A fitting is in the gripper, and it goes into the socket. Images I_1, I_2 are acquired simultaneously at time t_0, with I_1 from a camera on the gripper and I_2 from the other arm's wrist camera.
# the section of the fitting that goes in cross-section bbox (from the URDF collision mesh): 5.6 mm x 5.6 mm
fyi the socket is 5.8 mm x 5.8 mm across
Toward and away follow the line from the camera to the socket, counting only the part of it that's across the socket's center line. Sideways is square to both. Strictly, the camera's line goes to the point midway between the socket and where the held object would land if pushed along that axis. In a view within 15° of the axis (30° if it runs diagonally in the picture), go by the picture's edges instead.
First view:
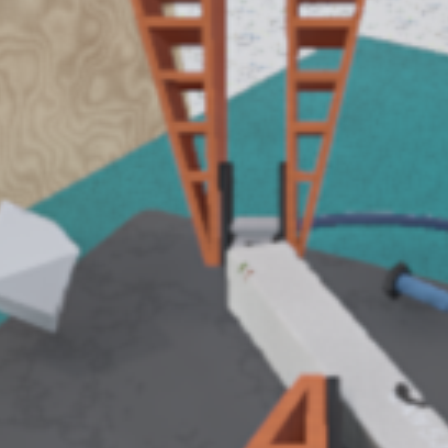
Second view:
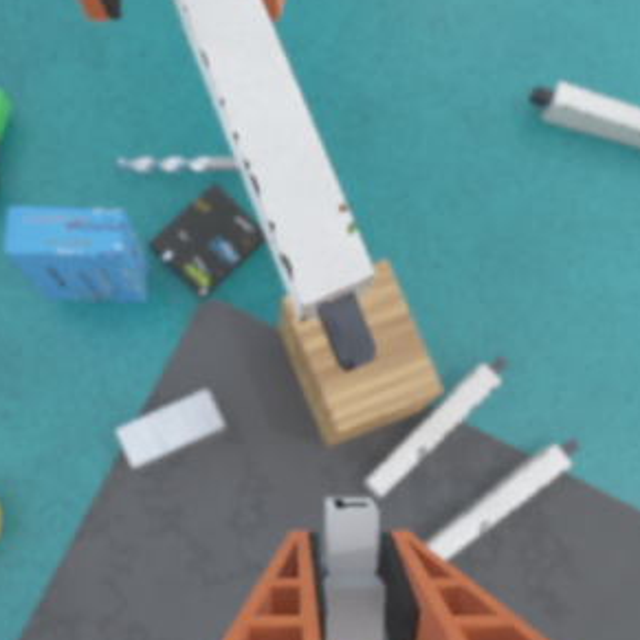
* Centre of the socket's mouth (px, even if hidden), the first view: (250, 268)
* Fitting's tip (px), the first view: (240, 253)
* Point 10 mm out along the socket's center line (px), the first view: (246, 281)
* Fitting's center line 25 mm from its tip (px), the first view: (289, 314)
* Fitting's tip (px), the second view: (361, 366)
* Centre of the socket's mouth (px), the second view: (351, 504)
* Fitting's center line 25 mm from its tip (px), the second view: (294, 200)
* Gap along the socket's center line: 24.0 mm
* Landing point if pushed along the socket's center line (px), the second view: (355, 522)
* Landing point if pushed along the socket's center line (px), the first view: (252, 224)
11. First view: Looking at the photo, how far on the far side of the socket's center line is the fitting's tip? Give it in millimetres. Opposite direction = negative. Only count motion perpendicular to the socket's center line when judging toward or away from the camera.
-9.1
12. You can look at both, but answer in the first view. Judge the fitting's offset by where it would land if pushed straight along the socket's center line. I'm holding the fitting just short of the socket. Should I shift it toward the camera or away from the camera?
I should shift it away from the camera.
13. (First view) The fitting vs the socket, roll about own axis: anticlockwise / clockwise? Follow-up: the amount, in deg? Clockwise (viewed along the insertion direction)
Unclear from this view: somewhere between 21° clockwise and 10° anticlockwise. I'd look again from closer, or from another side.
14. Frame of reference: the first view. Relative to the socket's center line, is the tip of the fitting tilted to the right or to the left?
Left
